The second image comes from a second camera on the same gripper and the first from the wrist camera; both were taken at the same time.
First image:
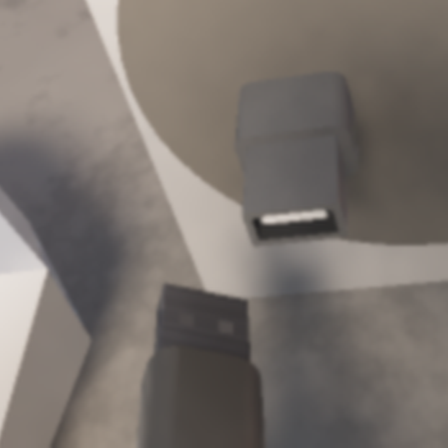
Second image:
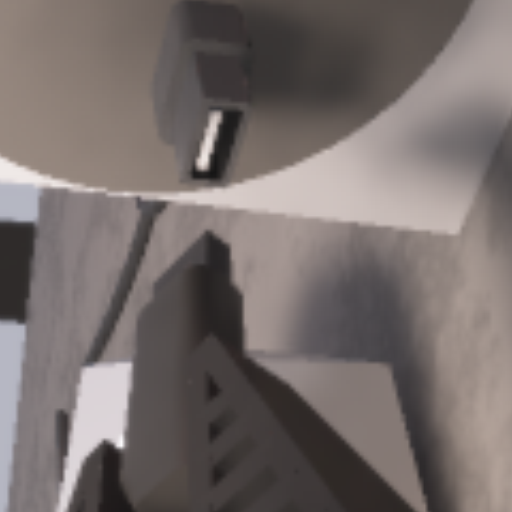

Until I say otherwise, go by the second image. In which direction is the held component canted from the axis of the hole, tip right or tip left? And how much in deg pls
right, 6°
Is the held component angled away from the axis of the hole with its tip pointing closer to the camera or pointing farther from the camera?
farther
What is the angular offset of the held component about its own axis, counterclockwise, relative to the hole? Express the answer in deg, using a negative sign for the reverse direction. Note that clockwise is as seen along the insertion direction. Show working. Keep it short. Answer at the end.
Across its tip, its midline runs from (179, 256) to (203, 274)
Matched to the hole, that would run from (175, 262) to (207, 268)
So it's rolled about 29° clockwise
Answer: -29
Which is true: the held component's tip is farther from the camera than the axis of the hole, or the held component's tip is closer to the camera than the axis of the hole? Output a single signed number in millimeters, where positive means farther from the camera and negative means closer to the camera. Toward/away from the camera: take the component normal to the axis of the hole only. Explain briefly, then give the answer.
The second image: tip at (191, 265), hole at (215, 144)
The first image: tip at (202, 302), hole at (295, 225)
Let g be the gap along the axis, d the offset away from the second image's camera, and s the offset to the right in the second image
s ≈ -6.6 mm
In the second image it looks 15.9 mm out along the axis: 0.58 g + 0.82 d + 0.02 s = 15.9
In the first image it looks -12.6 mm across the axis (right is positive): -0.81 d + 0.58 s = -12.6
Solving: g = 12.3 mm, d = 10.8 mm
Answer: 10.8
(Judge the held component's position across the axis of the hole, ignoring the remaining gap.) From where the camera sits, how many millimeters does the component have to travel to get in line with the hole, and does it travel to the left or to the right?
6.6 mm, to the right
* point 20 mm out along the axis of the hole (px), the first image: (293, 358)
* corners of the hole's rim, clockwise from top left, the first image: (250, 218), (333, 209), (339, 232), (258, 241)
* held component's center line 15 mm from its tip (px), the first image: (201, 400)
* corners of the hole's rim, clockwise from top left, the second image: (209, 106), (244, 110), (222, 181), (188, 177)
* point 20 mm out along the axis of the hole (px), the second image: (235, 230)
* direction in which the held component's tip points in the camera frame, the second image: [0.15, -0.46, 0.88]
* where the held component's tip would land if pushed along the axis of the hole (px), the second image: (182, 211)
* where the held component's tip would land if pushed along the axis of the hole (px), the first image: (211, 224)
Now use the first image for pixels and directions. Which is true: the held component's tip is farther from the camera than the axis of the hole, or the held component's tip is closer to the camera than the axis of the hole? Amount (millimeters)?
farther, 1.5 mm
